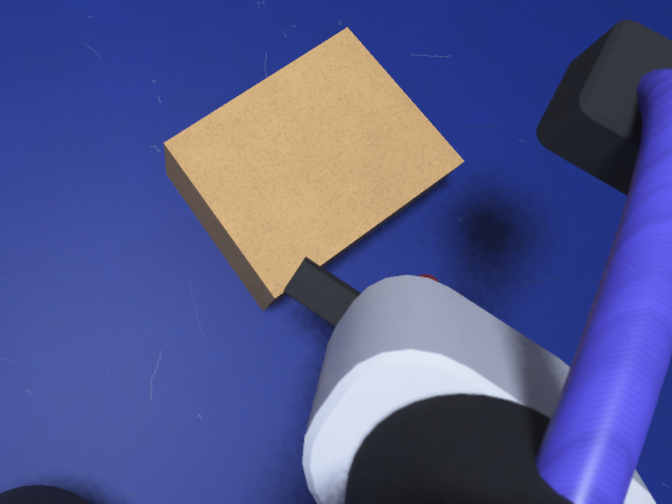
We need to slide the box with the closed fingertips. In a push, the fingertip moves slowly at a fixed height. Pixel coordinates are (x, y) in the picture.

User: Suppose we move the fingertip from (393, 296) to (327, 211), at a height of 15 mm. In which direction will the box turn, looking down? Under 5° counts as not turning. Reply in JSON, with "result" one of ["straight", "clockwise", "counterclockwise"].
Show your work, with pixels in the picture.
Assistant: In the picture, it goes mostly up.
The center of mass is at (305, 168). Projected to the push's height, it's at (302, 173).
The push's line passes through the center of mass.
Pushing up, through the center of mass, slides it with almost no turn.
Answer: {"result": "straight"}
